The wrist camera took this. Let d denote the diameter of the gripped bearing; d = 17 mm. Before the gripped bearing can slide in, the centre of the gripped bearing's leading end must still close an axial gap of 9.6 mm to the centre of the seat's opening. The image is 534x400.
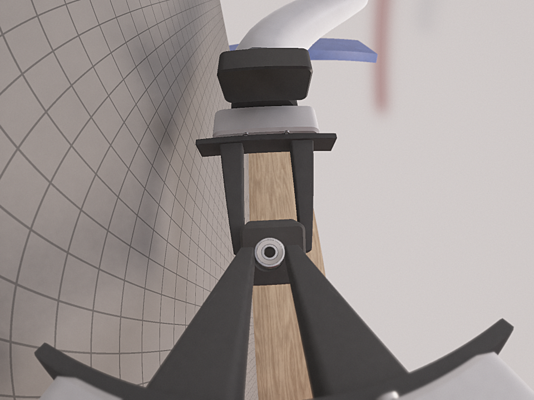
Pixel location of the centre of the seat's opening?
(268, 257)
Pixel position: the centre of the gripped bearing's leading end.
(269, 254)
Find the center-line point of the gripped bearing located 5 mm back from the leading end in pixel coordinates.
(269, 252)
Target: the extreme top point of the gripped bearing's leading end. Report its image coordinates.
(269, 240)
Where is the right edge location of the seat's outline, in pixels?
(282, 256)
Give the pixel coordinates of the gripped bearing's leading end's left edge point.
(254, 254)
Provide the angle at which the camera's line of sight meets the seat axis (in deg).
14°
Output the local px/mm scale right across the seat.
1.6
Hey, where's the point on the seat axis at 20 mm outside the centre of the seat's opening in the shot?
(268, 266)
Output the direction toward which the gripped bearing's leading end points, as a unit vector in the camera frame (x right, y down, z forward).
[0.01, 0.48, 0.87]
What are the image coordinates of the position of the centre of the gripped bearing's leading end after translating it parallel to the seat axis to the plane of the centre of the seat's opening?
(269, 250)
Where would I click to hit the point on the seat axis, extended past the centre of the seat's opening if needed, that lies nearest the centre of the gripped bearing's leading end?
(268, 261)
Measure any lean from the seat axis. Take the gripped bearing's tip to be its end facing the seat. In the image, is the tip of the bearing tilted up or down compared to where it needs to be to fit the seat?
down
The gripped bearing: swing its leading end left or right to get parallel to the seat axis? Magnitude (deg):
Hard to tell from this view: somewhere between 6° left and 22° right. A closer look or another angle would help.
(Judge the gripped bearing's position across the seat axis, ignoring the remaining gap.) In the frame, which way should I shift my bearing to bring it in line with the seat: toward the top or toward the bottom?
bottom
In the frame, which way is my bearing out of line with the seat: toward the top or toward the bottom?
top
